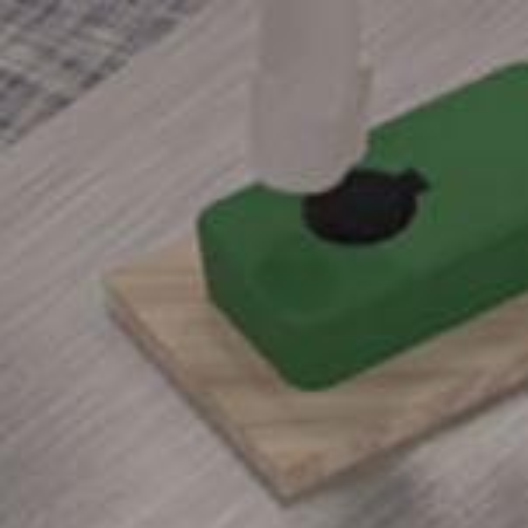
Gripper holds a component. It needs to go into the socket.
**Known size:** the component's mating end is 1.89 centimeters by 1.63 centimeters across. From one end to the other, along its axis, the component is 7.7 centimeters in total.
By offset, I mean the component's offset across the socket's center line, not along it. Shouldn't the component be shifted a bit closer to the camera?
No

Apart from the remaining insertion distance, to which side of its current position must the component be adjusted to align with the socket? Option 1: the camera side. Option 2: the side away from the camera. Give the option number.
2

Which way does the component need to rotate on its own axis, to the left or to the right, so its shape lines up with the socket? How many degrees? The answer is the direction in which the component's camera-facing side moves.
3° right

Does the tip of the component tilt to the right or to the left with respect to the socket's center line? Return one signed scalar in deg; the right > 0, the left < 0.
-12

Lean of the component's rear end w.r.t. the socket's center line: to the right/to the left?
right

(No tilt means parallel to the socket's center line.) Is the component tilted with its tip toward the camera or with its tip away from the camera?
It's tilted 8° with its tip toward the camera.

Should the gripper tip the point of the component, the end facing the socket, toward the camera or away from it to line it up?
Away from it

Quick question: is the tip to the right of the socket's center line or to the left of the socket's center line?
left

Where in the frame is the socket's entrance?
[359, 207]

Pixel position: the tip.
[295, 167]

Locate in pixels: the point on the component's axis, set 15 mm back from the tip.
[303, 80]

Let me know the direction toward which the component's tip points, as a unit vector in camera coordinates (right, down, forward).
[-0.14, 0.73, 0.66]

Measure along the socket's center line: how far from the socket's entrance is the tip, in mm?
12.7 mm

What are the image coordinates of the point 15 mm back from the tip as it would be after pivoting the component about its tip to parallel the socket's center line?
[284, 89]
